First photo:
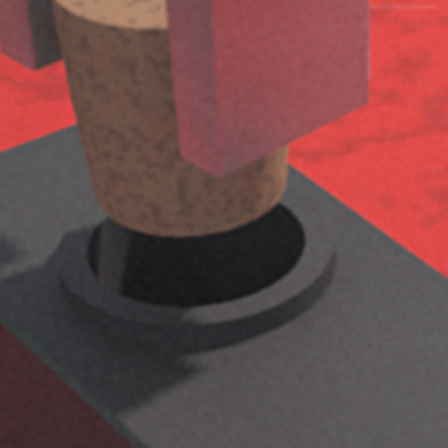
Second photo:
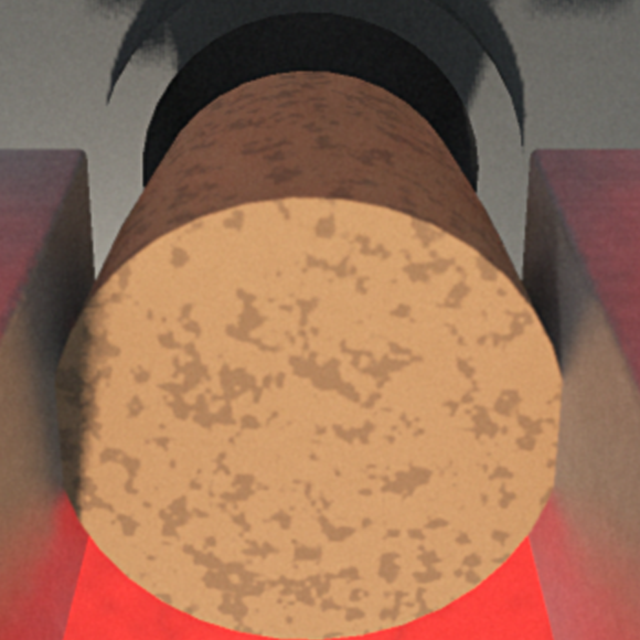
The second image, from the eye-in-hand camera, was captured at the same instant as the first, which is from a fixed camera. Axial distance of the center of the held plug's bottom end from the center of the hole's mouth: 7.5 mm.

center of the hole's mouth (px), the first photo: x=196, y=244
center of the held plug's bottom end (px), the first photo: x=191, y=183
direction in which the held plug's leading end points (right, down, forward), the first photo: [0.01, 0.81, 0.59]
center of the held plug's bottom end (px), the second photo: x=308, y=220
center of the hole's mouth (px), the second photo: x=310, y=176
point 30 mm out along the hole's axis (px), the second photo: x=309, y=415
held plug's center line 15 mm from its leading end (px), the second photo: x=308, y=336
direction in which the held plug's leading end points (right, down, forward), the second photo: [0.00, -0.38, 0.93]
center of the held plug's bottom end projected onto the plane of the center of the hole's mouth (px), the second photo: x=308, y=176
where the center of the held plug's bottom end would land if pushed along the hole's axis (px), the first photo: x=197, y=244
